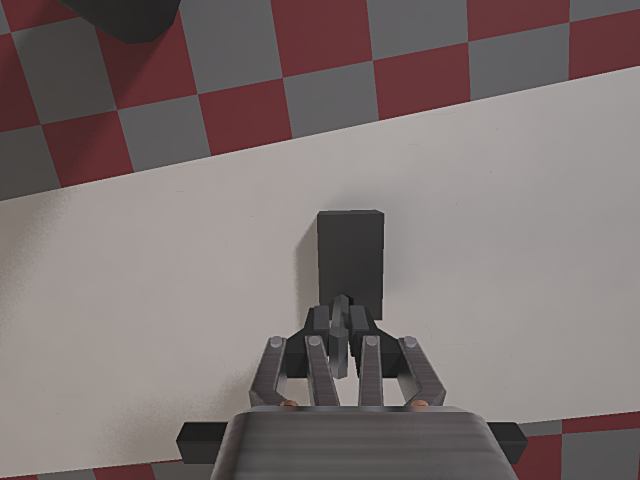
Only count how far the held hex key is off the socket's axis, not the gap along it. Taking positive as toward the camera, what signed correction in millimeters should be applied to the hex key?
-3.3 mm
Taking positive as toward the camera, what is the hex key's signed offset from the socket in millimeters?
+3.3 mm
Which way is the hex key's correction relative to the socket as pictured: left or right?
Right
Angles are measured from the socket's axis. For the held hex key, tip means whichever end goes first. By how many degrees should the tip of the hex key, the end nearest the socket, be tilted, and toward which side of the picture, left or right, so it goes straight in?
3° to the left
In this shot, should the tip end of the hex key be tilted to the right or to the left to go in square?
It should be tilted to the left.
